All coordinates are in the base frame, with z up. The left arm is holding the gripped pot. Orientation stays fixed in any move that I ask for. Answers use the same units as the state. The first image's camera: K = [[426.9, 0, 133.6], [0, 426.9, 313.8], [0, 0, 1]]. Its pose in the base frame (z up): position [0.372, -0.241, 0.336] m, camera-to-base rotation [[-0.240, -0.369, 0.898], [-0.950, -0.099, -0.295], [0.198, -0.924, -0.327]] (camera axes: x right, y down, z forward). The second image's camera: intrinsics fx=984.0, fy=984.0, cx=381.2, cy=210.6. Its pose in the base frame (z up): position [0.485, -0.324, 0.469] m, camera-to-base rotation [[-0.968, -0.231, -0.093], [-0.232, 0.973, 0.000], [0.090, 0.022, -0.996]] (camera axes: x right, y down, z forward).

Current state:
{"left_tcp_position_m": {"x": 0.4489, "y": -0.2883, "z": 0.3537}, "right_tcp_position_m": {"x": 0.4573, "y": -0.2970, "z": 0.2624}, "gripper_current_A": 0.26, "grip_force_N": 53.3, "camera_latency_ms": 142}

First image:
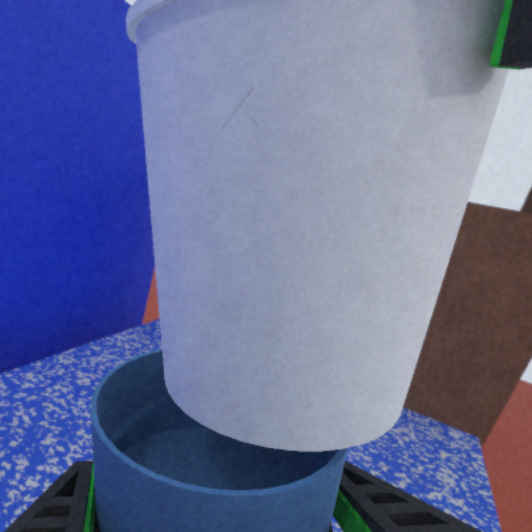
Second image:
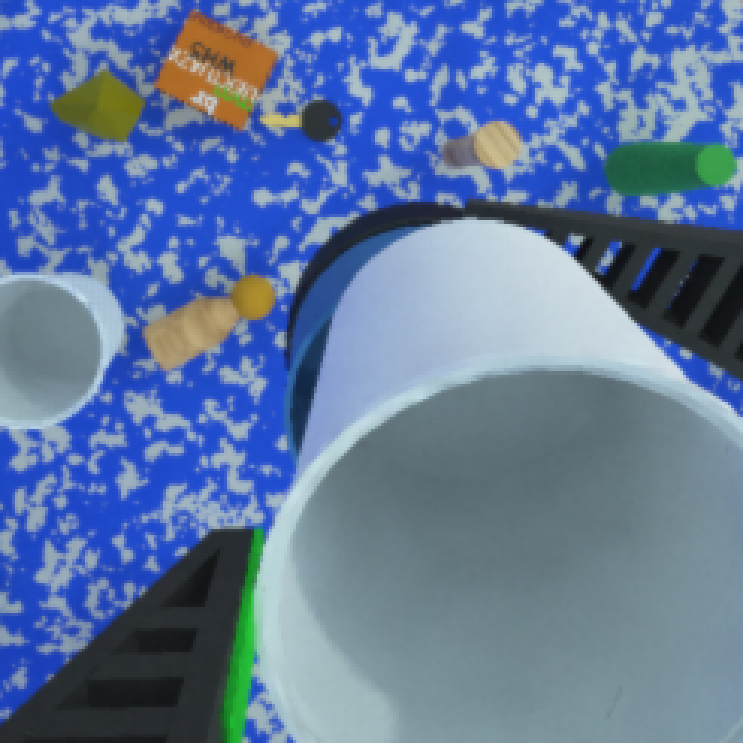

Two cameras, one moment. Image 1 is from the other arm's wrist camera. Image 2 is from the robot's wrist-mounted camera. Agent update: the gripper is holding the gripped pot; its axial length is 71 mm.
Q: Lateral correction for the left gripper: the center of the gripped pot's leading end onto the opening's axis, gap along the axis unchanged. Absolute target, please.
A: {"x": 0.4506, "y": -0.2747, "z": 0.3507}

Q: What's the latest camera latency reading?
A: 142 ms
